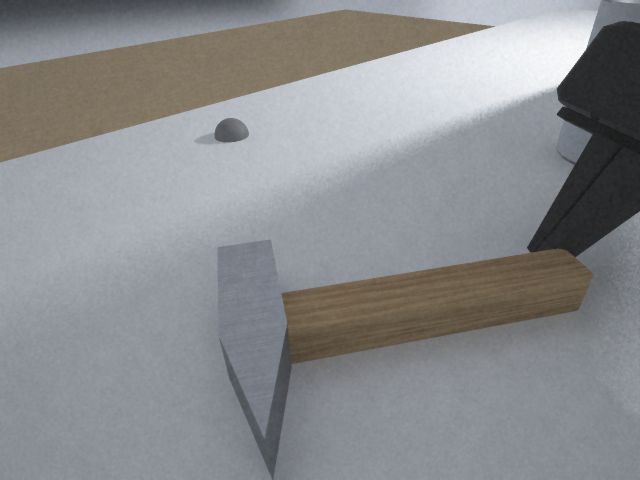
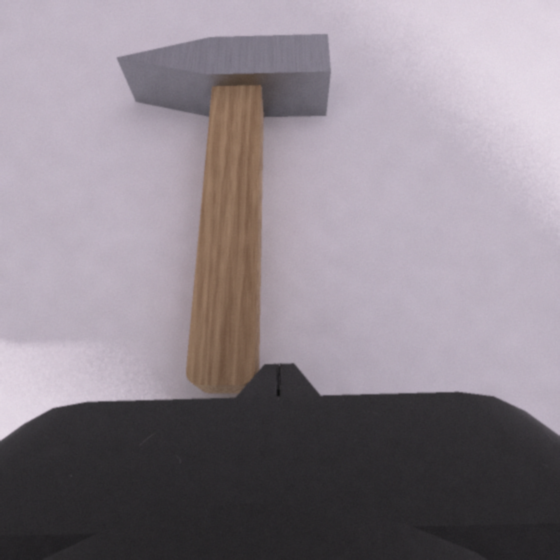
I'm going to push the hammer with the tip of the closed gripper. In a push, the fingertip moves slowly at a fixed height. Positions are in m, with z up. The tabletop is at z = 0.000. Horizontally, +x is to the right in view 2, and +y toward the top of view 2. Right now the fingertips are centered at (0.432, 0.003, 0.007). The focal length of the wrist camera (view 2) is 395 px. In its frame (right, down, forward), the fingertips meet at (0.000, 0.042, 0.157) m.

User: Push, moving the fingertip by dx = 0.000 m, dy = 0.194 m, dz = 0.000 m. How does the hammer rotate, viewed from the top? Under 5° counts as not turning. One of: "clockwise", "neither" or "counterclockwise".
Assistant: counterclockwise
